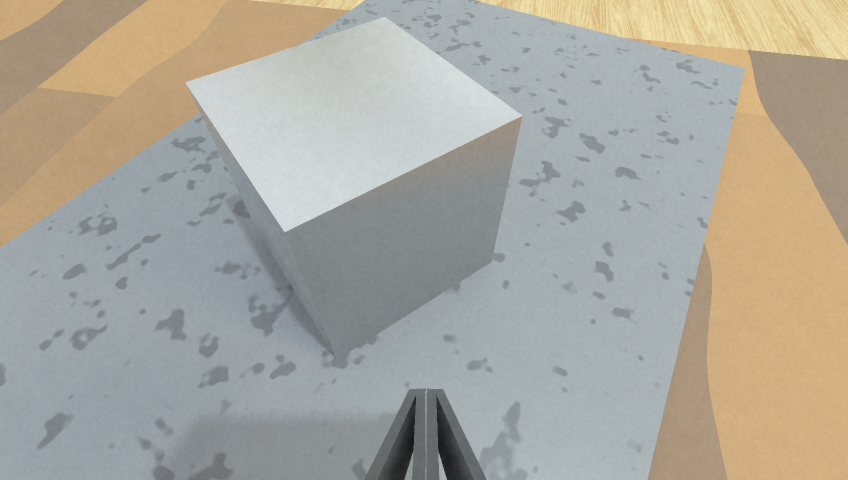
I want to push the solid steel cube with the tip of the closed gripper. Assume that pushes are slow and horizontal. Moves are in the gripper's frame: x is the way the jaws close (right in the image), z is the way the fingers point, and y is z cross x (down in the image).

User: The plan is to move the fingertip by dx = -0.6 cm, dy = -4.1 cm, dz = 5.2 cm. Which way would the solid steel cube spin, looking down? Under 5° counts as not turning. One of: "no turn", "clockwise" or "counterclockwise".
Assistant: counterclockwise
